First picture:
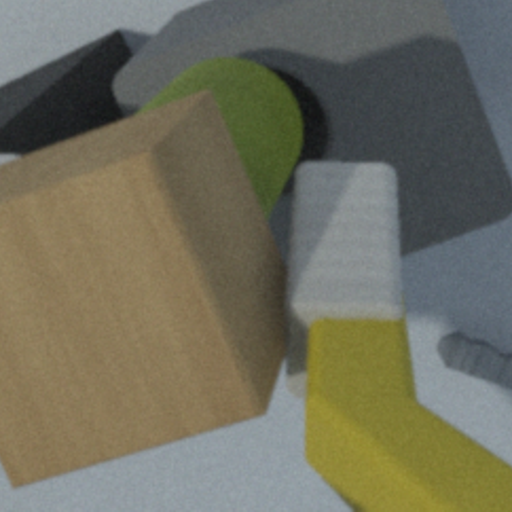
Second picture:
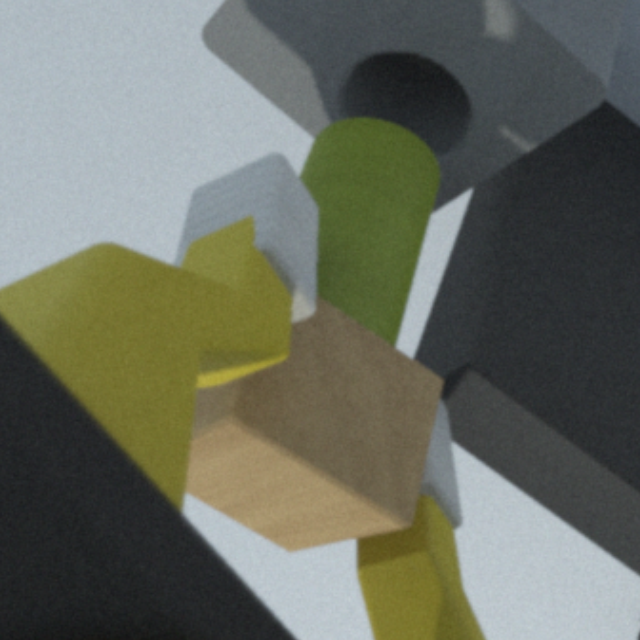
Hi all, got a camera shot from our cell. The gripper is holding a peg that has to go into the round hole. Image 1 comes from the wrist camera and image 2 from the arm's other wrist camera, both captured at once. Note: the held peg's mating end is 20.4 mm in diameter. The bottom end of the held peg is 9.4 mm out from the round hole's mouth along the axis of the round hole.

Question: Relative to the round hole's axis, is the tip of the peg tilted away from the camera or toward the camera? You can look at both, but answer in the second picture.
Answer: Toward

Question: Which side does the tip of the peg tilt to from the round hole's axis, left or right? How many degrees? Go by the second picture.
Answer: Left, 5.3°

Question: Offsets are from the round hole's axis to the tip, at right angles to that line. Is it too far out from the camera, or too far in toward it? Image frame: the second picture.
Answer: Too far out from the camera, 5 mm.

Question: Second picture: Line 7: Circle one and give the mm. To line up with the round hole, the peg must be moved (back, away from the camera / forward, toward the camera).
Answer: Forward, toward the camera, 5 mm
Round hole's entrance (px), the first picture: [258, 135]
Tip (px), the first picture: [230, 128]
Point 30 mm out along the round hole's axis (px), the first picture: [235, 212]
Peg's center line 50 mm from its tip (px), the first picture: [97, 303]
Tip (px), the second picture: [373, 167]
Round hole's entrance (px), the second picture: [404, 110]
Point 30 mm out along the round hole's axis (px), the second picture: [342, 238]
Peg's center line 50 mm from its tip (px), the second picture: [275, 458]
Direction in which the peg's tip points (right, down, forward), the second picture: [0.32, -0.72, 0.61]
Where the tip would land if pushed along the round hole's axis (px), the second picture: [391, 131]
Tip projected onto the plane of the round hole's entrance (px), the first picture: [237, 109]
